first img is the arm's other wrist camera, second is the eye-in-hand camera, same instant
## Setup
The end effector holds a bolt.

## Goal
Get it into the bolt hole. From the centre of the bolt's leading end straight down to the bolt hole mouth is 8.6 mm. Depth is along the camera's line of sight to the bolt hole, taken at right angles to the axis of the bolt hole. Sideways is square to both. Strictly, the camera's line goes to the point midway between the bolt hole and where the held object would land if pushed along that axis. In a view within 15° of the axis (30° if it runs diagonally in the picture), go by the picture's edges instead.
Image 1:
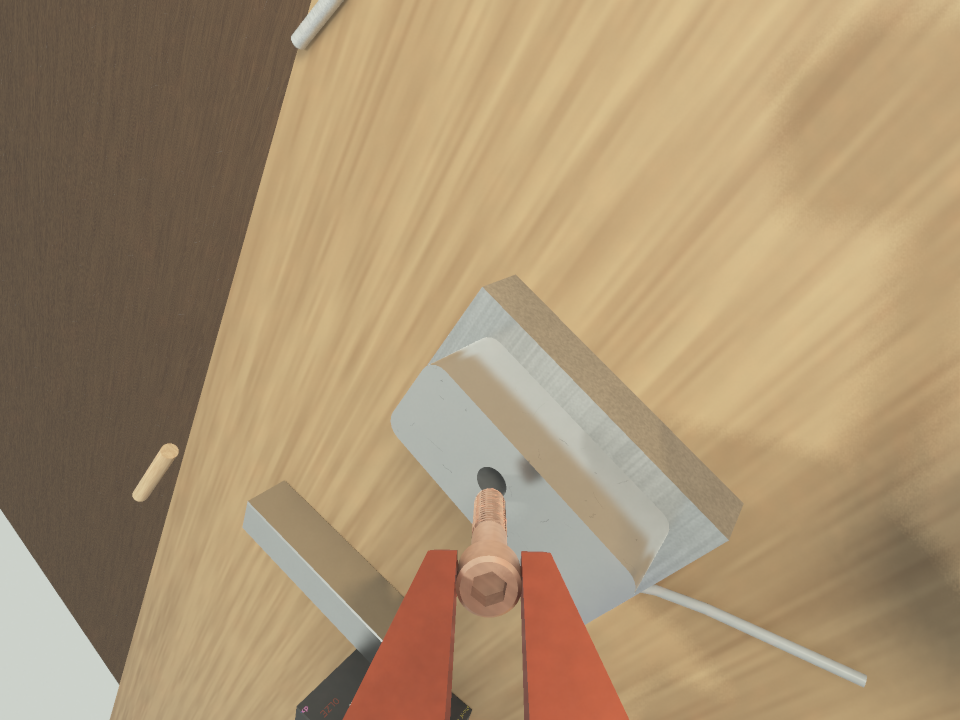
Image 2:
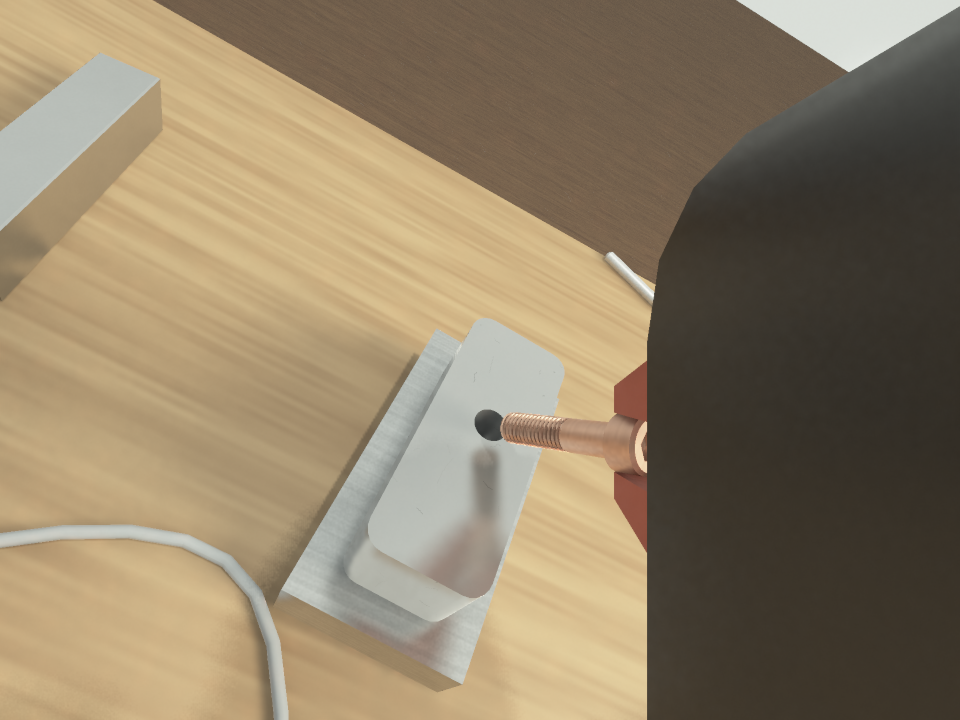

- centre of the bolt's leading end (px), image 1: (489, 502)
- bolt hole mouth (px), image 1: (491, 482)
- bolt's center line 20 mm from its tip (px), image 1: (489, 537)
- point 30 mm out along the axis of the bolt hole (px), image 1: (421, 543)
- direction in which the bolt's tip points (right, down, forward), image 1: [0.02, -0.15, 0.99]
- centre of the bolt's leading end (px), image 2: (511, 427)
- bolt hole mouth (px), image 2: (490, 424)
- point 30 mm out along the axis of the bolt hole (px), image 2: (541, 366)
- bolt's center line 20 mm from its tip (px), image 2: (570, 435)
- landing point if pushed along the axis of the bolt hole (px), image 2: (497, 441)
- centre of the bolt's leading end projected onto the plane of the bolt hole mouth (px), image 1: (507, 486)
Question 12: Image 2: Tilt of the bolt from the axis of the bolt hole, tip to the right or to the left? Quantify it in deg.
left, 33.3°
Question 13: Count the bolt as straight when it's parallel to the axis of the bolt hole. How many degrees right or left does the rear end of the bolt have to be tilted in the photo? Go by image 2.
33.3° left.
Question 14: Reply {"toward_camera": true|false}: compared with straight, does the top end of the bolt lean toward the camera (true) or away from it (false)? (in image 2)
{"toward_camera": true}
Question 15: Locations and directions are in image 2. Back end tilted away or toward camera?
toward
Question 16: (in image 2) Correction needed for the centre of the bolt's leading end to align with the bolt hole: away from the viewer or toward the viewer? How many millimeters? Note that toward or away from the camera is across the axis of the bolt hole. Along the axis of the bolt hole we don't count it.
away, 2.6 mm
